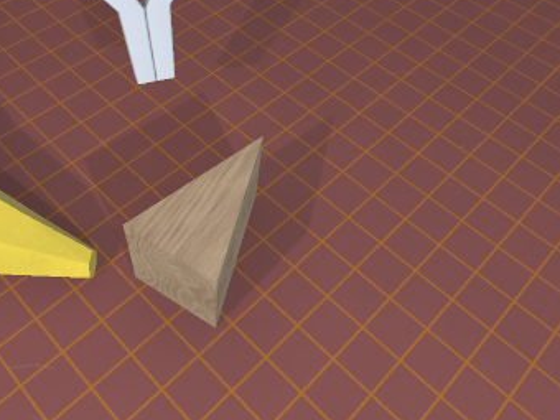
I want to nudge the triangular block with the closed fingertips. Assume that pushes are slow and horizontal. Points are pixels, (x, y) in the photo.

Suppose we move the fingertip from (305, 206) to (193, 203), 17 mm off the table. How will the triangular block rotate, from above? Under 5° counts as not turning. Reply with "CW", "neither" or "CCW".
CCW
